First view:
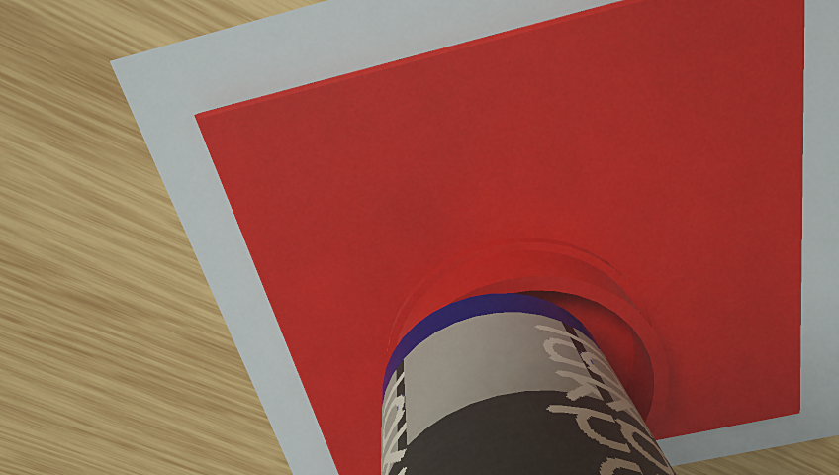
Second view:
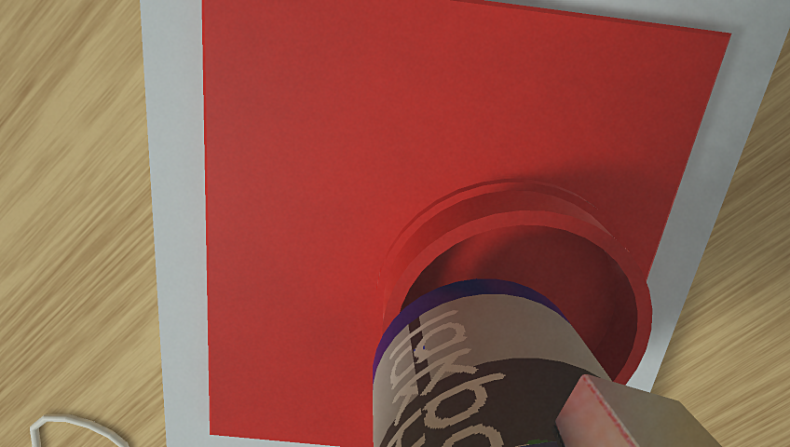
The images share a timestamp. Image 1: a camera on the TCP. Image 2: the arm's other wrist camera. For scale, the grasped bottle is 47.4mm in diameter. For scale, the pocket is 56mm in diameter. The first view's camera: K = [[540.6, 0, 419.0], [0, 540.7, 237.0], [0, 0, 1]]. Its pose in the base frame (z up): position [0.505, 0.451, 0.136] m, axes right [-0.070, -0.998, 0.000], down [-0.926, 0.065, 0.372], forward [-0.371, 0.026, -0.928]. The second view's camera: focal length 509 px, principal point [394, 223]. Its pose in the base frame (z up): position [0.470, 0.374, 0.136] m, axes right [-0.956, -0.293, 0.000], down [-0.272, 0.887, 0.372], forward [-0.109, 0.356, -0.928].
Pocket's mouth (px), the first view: [529, 399]
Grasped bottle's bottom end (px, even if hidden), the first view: [491, 383]
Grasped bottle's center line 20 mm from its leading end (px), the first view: [510, 454]
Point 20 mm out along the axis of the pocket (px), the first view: [549, 467]
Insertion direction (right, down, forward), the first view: [0.00, -0.37, 0.93]
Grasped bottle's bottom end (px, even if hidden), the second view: [474, 366]
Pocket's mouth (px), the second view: [516, 336]
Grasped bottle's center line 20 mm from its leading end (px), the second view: [494, 428]
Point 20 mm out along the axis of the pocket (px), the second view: [538, 394]
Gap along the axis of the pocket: 3.2 mm
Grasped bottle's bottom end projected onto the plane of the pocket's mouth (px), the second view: [472, 358]
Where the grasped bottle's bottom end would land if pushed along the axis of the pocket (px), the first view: [489, 374]
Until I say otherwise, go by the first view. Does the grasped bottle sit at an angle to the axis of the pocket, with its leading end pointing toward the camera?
Yes
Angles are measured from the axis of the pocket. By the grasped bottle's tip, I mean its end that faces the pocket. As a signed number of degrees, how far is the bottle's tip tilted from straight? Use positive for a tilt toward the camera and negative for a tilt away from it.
+3°
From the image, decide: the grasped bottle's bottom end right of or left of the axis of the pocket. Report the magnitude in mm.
Left, 7.3 mm
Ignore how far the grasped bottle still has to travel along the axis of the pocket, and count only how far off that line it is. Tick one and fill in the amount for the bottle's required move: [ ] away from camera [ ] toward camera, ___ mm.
Away from camera, 9.1 mm
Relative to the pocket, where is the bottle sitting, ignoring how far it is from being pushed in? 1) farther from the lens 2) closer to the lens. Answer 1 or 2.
2
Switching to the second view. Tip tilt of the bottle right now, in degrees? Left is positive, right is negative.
+4°
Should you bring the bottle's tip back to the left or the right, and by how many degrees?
The right, 4°
